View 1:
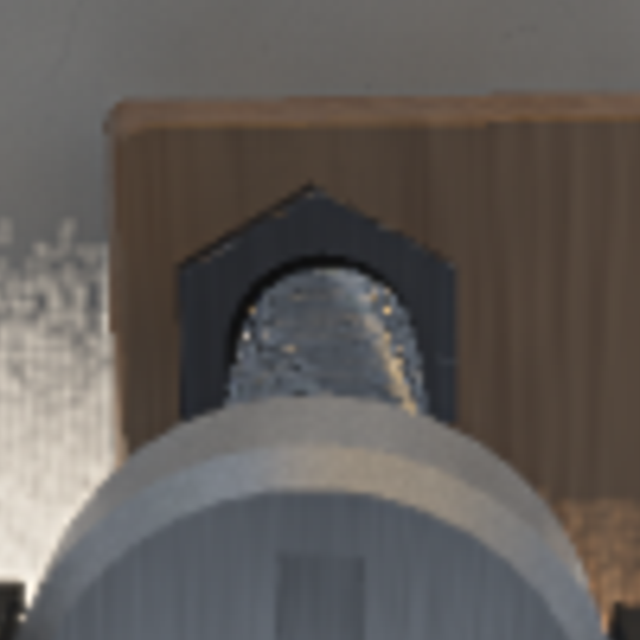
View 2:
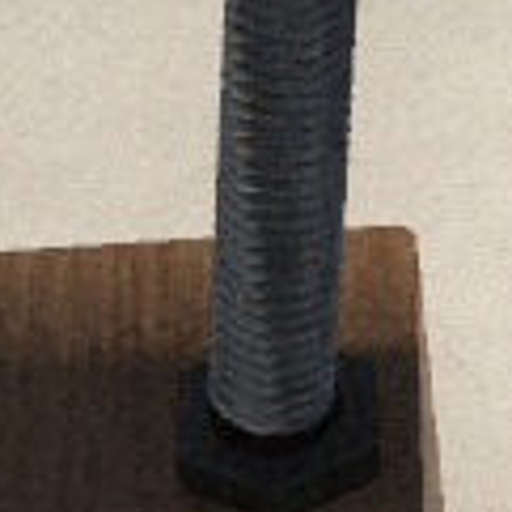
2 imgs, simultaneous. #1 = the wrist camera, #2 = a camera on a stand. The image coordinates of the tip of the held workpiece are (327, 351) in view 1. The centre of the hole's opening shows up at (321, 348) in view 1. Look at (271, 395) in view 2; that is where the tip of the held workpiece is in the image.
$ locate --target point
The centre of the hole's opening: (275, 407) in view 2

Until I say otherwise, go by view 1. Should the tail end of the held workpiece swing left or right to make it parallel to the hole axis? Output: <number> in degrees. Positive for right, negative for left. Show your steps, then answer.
Leading end at (327, 351)
50 mm back along its center line: (322, 480)
If it were straight, that would be at (400, 444)
The difference has a component of 77.3 px left
At about 11.3 px/mm, that's 77.3 / 11.3 = 6.8 mm
Its tail end leans asin(6.8 / 50) = 8° that way, so its leading end points right
Answer: 8
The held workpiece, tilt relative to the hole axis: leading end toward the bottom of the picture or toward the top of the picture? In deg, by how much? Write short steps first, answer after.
Leading end at (327, 351)
50 mm back along its center line: (322, 480)
If it were straight, that would be at (400, 444)
The difference has a component of 34.8 px toward the bottom of the picture
At about 11.15 px/mm, that's 34.8 / 11.15 = 3.1 mm
Its tail end leans asin(3.1 / 50) = 4° that way, so its leading end points toward the top of the picture
Answer: 4° up
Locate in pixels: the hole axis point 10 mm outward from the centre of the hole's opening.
(332, 363)
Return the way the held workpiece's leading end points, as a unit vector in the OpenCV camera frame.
[0.00, -0.24, 0.97]
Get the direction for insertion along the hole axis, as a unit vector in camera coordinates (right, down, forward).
[-0.14, -0.18, 0.97]
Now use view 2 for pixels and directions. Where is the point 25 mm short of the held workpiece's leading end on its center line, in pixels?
(277, 272)
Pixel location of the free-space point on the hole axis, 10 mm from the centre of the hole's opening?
(268, 361)
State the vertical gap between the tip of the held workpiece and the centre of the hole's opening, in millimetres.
2.6
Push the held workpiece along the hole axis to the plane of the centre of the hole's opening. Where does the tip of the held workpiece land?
(272, 407)
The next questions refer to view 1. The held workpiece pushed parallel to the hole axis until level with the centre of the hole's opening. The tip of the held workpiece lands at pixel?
(324, 348)
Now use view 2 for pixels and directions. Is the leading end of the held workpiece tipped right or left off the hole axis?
left
